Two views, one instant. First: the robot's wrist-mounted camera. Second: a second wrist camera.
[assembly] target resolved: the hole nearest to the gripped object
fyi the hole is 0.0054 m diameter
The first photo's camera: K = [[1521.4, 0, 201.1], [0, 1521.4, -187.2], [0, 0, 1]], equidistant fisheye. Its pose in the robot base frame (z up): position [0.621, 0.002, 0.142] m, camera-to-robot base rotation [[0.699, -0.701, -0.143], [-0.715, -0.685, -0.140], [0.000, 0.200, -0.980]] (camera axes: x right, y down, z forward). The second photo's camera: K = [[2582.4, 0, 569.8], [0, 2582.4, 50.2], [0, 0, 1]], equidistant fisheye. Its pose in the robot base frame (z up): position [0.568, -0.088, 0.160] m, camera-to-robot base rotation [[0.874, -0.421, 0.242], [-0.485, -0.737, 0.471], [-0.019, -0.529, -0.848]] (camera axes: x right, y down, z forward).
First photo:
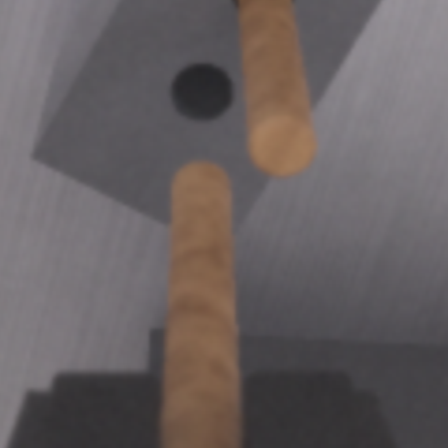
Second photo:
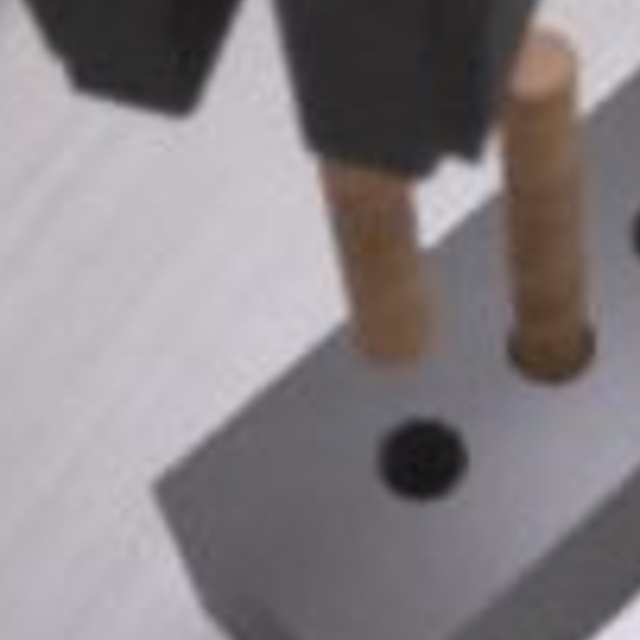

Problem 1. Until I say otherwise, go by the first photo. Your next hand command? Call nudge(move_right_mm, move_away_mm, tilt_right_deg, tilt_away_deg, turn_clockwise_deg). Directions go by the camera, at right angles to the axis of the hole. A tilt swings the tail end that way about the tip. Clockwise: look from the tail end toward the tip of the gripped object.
nudge(0.1, -0.4, 0, 0, 0)

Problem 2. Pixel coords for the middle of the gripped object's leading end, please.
(201, 185)

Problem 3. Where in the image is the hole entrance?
(202, 92)

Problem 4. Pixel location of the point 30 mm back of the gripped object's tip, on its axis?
(201, 412)

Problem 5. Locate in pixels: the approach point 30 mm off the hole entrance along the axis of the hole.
(202, 261)

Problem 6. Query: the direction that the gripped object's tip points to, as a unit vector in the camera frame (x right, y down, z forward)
[0.00, -0.20, 0.98]

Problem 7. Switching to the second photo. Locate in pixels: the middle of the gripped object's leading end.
(394, 335)

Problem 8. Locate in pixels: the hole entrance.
(422, 459)

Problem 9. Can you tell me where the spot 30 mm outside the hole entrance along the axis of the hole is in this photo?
(377, 213)

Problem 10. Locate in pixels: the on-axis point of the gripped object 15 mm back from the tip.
(369, 195)

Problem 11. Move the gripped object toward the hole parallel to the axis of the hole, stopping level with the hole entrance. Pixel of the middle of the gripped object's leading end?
(418, 465)

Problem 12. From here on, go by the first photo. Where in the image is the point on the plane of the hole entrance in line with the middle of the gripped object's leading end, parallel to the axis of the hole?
(201, 97)
